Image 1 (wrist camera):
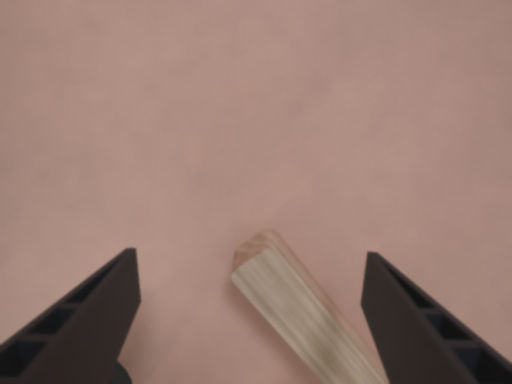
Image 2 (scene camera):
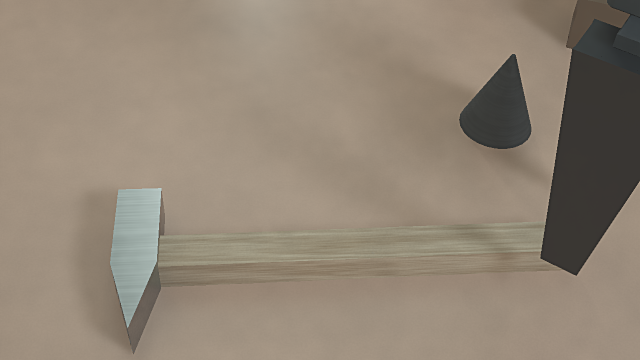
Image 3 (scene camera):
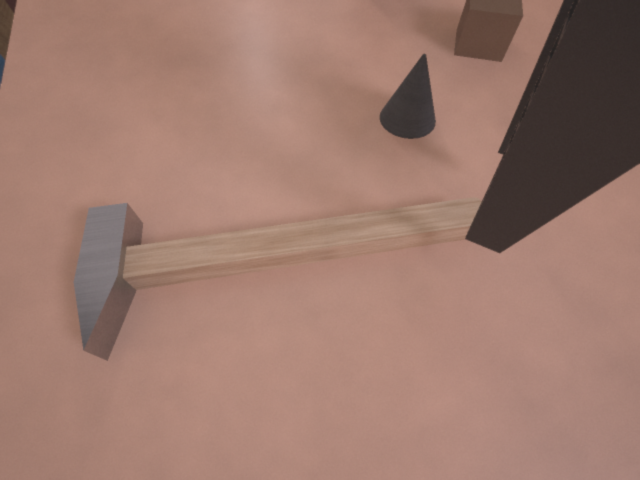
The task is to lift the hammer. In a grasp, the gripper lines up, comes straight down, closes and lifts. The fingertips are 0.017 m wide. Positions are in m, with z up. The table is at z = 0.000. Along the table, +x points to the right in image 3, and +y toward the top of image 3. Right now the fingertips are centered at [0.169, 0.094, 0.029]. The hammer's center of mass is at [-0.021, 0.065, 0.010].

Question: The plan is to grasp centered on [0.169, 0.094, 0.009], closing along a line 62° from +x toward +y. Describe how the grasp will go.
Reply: It slips out as the fingers close.
